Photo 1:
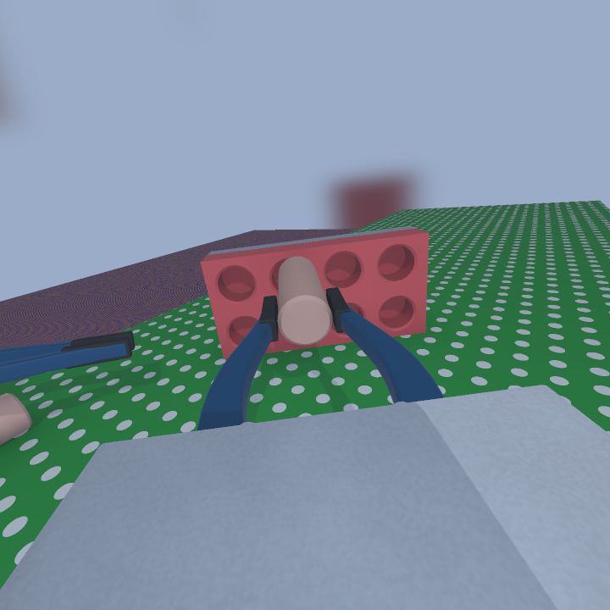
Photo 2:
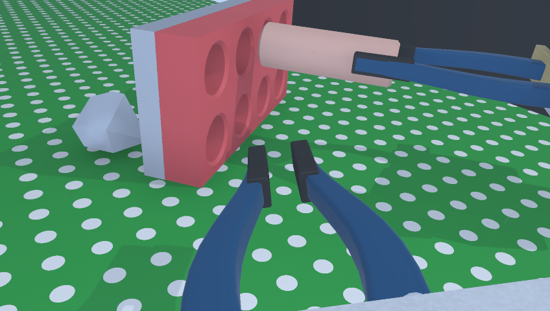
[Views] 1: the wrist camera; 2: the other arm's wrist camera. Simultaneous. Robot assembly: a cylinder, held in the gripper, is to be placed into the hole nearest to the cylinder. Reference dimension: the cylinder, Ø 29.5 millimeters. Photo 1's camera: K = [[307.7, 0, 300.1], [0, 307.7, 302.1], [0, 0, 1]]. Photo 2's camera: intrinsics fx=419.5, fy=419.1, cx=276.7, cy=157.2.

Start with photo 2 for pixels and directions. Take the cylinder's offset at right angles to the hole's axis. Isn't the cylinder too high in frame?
Yes

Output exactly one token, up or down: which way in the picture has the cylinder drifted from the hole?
up

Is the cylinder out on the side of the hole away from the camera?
Yes

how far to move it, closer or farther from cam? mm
closer, 4.6 mm
